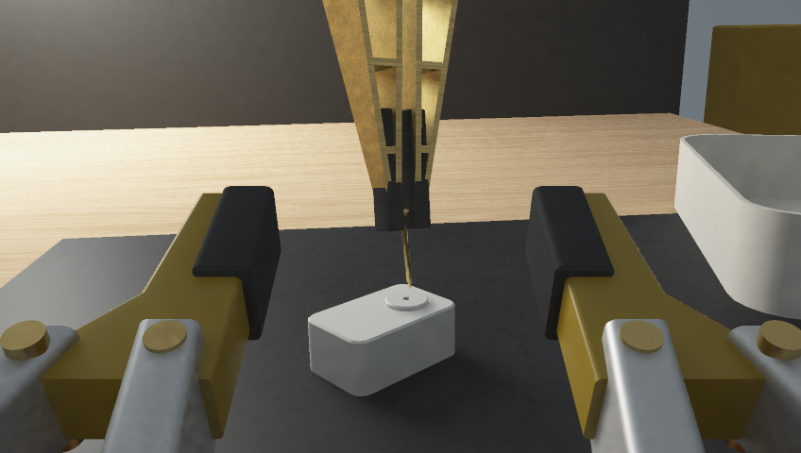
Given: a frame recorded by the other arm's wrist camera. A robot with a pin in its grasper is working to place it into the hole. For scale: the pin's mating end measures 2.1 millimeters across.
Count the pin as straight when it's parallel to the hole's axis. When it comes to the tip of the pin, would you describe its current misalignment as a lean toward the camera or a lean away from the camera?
Away
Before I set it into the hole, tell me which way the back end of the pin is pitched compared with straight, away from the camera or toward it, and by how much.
Toward the camera by 4°
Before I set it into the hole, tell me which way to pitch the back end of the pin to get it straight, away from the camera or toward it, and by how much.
Away from the camera by 4°
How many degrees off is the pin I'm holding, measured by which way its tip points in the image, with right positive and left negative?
5°
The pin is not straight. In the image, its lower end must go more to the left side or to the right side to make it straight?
left
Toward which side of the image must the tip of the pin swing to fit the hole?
Left
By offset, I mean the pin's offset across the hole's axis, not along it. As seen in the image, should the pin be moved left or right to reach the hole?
Left
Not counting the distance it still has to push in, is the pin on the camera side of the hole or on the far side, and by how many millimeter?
On the camera side, 1.6 mm.
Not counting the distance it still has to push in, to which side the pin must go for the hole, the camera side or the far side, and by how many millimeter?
To the far side, 1.6 mm.
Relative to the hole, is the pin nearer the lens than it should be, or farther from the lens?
Nearer
